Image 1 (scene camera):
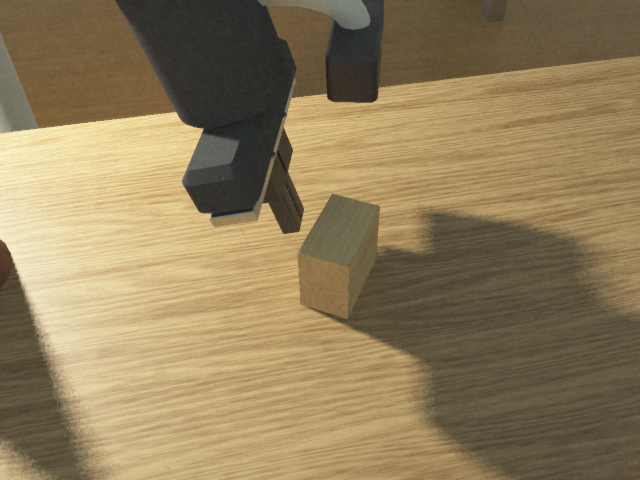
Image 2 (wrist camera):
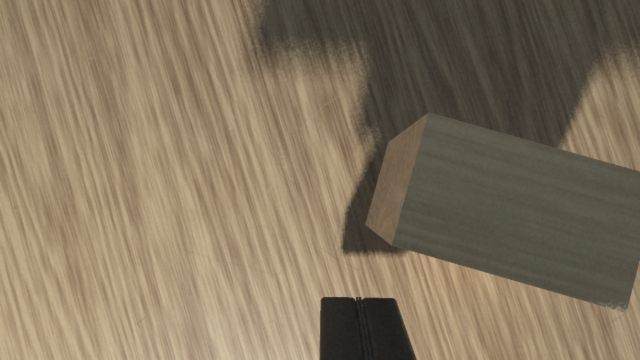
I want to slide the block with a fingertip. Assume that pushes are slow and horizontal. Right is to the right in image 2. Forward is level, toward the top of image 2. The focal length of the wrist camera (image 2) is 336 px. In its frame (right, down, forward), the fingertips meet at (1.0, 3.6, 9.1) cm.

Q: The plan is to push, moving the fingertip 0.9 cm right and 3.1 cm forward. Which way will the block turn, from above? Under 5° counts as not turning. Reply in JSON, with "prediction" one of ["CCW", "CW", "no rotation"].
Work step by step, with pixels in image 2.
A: The push goes from (357, 313) to (391, 199).
In image 2, it goes mostly up.
The center of mass is at (477, 206). Projected to the push's height, it's at (467, 205).
The push's line passes left of the center of mass.
Pushing up, left of the center of mass, turns it clockwise.
Answer: {"prediction": "CW"}

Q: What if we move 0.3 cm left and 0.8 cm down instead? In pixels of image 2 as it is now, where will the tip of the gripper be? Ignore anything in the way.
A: (344, 304)

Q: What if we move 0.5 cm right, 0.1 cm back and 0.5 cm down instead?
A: (373, 311)

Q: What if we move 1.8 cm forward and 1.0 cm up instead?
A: (361, 252)
